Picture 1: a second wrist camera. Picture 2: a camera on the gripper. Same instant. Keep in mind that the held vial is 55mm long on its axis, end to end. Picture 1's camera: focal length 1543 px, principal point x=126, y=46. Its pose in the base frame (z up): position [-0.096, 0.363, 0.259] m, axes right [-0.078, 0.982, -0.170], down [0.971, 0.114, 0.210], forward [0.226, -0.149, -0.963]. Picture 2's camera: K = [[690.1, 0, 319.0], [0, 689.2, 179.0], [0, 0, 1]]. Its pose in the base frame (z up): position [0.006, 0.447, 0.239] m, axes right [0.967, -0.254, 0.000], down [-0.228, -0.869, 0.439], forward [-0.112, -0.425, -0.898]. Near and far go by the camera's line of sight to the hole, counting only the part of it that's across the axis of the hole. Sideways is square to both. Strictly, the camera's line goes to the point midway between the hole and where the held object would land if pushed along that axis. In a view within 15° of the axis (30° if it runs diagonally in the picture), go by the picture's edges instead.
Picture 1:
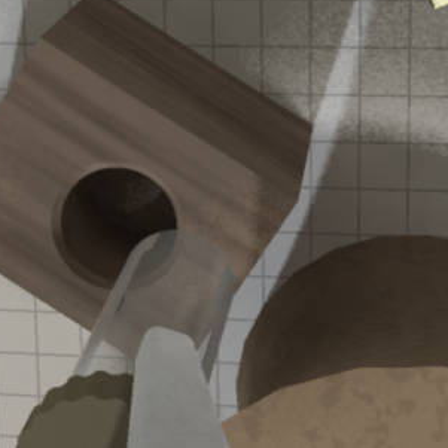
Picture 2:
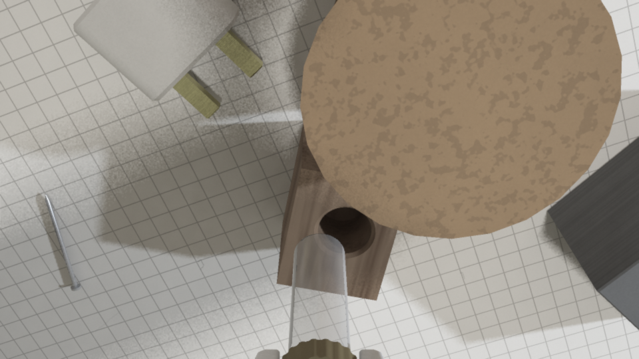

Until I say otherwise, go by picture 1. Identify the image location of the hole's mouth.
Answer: x=117, y=226
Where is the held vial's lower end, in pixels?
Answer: x=179, y=281
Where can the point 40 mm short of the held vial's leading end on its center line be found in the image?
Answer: x=127, y=415
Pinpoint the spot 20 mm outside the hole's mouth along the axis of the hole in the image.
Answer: x=92, y=272
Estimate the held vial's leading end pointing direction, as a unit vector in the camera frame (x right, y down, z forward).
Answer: [0.17, -0.21, 0.96]
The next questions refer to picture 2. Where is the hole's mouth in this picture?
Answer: x=344, y=232
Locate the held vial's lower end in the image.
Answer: x=319, y=253
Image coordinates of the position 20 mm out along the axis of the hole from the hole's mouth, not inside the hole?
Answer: x=346, y=265
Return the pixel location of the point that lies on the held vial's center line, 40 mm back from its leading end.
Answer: x=319, y=344
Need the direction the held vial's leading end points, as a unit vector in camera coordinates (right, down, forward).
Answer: [0.00, -0.44, 0.90]
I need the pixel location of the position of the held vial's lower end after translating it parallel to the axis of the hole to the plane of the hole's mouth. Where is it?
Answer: x=319, y=201
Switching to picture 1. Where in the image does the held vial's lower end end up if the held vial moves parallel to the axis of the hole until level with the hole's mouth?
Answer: x=208, y=205
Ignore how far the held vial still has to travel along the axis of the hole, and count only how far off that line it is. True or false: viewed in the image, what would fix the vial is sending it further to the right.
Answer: False
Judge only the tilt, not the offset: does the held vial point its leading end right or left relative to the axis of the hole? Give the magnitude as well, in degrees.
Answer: 0°
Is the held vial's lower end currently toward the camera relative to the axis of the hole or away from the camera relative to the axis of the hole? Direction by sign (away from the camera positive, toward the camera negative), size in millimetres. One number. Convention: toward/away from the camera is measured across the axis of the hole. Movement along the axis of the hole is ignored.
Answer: -9.4
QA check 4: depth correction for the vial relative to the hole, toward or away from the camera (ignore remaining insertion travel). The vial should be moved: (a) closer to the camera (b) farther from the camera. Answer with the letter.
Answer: b
